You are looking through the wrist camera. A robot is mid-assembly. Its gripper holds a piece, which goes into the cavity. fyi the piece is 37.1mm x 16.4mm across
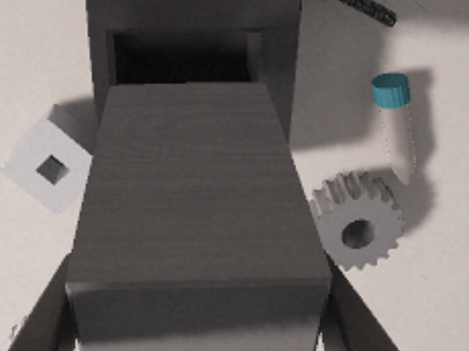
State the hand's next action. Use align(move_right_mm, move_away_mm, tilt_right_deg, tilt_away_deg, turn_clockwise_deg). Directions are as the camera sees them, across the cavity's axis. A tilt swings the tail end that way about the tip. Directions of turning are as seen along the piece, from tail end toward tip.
align(0.3, -0.7, 0, 0, 0)
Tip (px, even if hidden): (188, 112)
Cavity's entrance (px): (187, 68)
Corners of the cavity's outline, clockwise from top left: (112, 36), (261, 34), (257, 101), (117, 103)
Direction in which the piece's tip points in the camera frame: [-0.04, -0.68, 0.73]
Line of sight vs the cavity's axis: 21°
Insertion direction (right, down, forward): [-0.04, -0.68, 0.73]
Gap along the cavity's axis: 29.6 mm
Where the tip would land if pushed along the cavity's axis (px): (186, 70)
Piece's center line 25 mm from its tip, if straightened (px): (190, 162)
